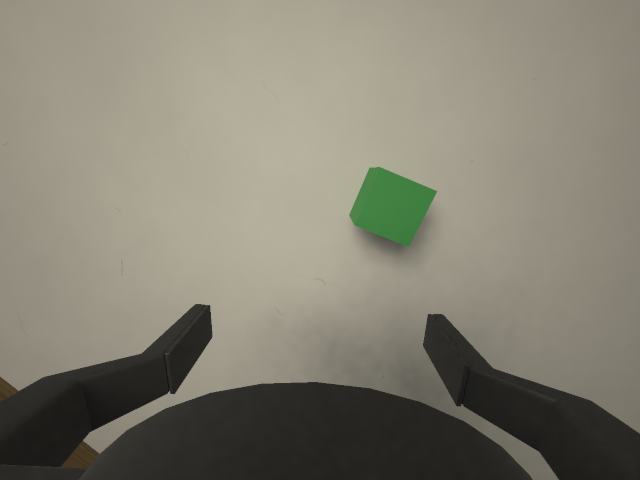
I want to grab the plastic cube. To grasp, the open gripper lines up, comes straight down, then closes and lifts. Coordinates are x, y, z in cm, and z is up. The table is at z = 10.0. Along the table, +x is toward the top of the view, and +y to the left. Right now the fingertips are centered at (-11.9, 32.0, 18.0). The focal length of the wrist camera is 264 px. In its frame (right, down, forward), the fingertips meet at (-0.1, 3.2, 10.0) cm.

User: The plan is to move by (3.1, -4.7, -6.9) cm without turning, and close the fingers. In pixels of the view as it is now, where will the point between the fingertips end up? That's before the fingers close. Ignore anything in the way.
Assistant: (399, 214)

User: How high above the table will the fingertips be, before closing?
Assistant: 1.1 cm

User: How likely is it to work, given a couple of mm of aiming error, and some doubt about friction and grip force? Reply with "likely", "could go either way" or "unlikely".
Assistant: likely

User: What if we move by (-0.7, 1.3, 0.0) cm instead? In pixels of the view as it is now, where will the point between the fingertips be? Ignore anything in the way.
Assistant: (285, 341)

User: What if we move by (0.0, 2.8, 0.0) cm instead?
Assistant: (244, 324)
